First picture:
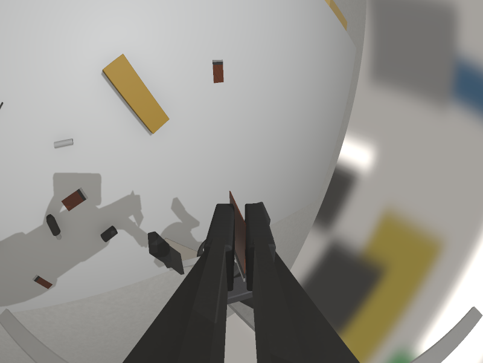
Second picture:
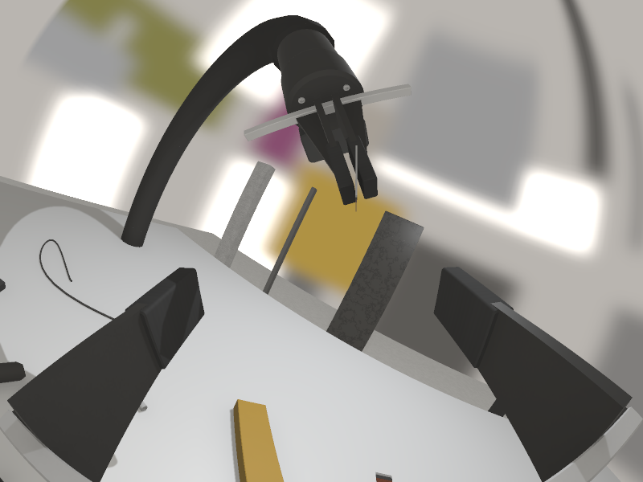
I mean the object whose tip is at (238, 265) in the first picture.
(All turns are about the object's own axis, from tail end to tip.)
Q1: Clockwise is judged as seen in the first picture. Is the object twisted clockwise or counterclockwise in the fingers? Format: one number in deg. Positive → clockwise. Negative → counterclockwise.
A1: -17.4
